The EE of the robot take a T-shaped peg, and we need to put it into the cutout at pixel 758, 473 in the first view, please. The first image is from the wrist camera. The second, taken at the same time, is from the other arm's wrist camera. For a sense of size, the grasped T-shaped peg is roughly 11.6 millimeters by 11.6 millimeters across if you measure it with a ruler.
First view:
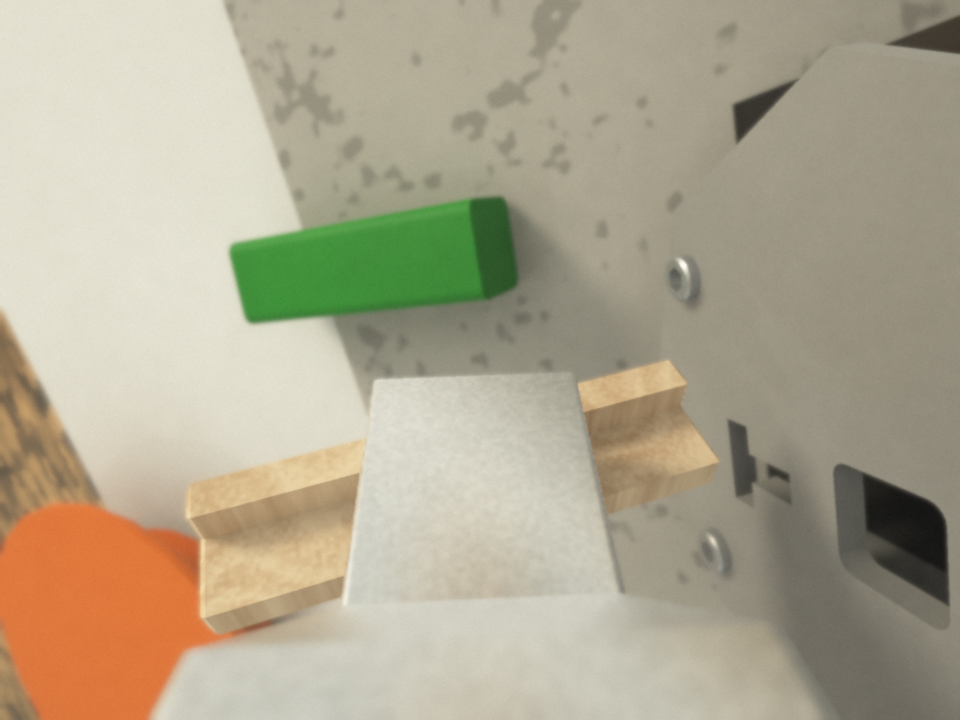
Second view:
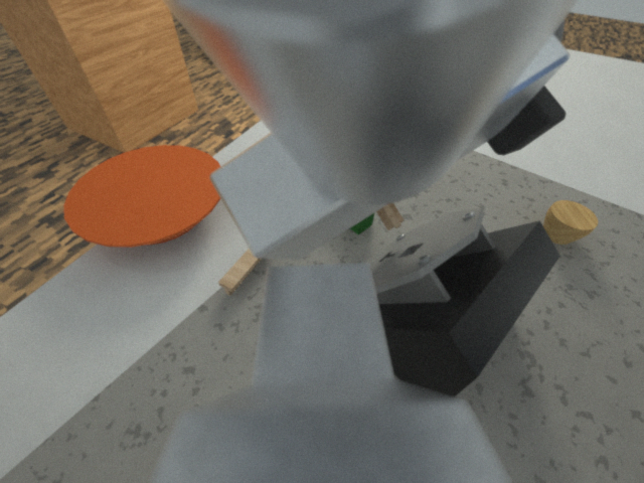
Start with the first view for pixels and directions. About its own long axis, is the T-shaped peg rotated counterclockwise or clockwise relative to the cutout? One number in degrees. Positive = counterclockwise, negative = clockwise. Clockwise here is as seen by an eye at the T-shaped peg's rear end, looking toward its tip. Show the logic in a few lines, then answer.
Across its tip, its midline runs from [666, 396] to [716, 466]
Matched to the cutout, that would run from [665, 418] to [718, 443]
So it's rolled about 34° clockwise
Answer: -34
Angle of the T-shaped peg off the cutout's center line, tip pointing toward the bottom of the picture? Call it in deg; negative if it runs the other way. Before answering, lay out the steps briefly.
Tip at [690, 429]
50 mm back along its center line: [225, 563]
If it were straight, that would be at [227, 550]
The difference has a component of 13.3 px toward the bottom of the picture
At about 10.7 px/mm, that's 13.3 / 10.7 = 1.2 mm
Its rear end leans asin(1.2 / 50) = 1° that way, so its tip points toward the top of the picture
Answer: -1
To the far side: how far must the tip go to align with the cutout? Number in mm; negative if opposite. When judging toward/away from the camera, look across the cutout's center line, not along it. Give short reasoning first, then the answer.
The first view: tip at [690, 429], cutout at [758, 473]
The second view: tip at [397, 226], cutout at [389, 255]
Let g be the gap along the axis, d the offset away from the first view's camera, and s the offset downward in the first view
s ≈ -7.0 mm
In the first view it looks 5.0 mm out along the axis: 0.86 g + 0.51 d + 0.02 s = 5.0
In the second view it looks 13.9 mm across the axis (right is positive): -0.89 d - 0.46 s = 13.9
Solving: g = 13.1 mm, d = -12.0 mm
Answer: 12.0
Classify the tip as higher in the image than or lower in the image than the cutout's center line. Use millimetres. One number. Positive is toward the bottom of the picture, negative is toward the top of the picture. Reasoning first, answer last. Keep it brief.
Tip at [690, 429], cutout at [758, 473]
Gap along the axis ≈ 13.1 mm
Pushed straight in, it lands at [792, 403]
Its miss has a component of 58.7 px toward the top of the picture
Scale that way ≈ 8.43 px/mm
Offset = 58.7 / 8.43 = 7.0 mm
Answer: -7.0
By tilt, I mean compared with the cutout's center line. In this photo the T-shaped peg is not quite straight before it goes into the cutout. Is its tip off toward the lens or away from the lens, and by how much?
Away from the lens, 2°
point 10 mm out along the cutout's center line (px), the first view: [690, 492]
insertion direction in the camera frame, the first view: [0.96, -0.21, 0.17]
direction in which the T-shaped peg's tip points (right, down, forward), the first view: [0.95, -0.23, 0.21]
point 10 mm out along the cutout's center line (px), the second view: [380, 242]
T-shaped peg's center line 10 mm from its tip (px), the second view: [388, 212]
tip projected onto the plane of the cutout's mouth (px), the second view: [408, 243]
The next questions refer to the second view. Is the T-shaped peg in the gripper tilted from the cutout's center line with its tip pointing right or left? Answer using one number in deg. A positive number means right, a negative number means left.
-1
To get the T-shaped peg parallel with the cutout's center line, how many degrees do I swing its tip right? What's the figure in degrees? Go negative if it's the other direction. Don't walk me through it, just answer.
1
